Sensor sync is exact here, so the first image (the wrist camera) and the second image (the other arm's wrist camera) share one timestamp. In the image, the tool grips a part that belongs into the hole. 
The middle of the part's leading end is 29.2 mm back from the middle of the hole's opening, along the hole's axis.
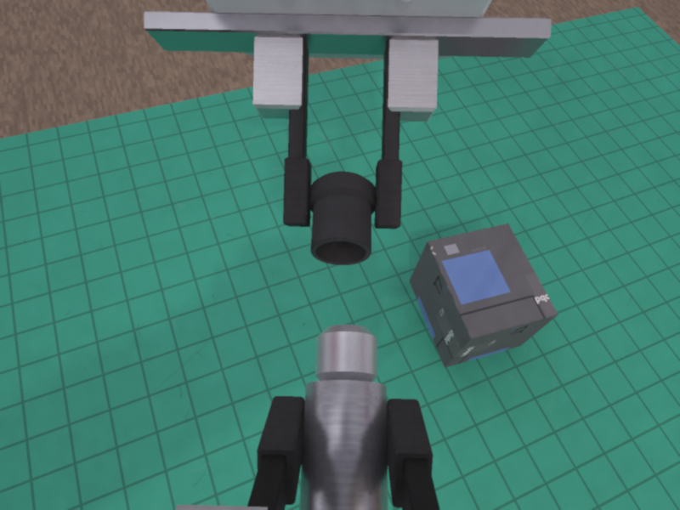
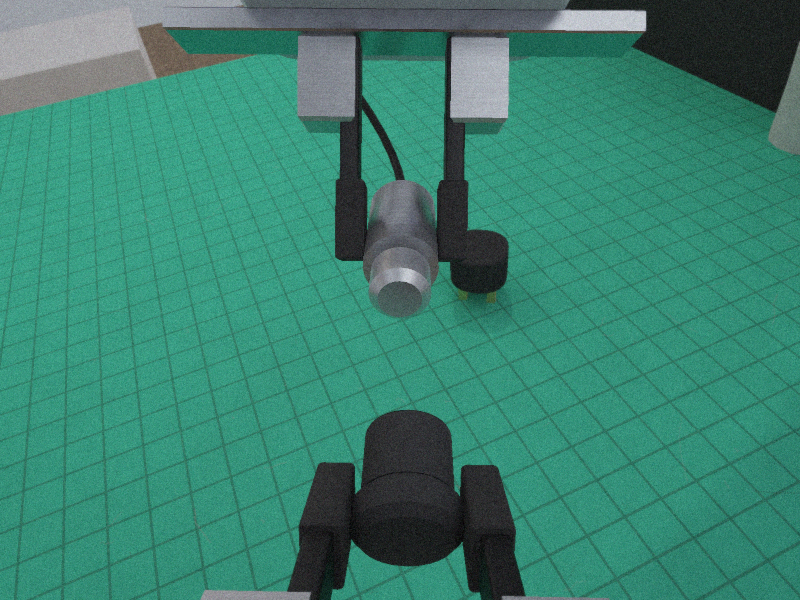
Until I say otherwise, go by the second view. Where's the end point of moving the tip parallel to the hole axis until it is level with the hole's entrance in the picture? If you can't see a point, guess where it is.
[396, 390]

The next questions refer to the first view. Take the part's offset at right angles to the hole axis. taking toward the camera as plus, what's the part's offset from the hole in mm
+15 mm

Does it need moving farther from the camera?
Yes.

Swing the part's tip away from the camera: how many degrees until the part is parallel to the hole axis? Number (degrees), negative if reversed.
+3

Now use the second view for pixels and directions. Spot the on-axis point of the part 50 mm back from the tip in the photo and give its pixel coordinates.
[402, 204]

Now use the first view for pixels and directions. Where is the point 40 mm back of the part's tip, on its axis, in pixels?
[343, 505]

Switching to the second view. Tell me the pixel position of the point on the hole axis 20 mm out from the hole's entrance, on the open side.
[409, 370]

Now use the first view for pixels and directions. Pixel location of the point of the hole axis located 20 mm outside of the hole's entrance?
[338, 314]

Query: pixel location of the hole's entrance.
[340, 252]

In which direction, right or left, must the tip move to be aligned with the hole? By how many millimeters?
left, 2 mm

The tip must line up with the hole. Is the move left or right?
left

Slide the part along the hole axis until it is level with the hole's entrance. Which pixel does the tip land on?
[349, 229]

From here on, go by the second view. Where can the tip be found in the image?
[399, 299]

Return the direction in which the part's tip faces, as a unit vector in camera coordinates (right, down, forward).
[-0.01, 0.59, -0.80]

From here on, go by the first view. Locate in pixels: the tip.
[347, 329]

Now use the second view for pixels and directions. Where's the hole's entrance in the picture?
[408, 437]
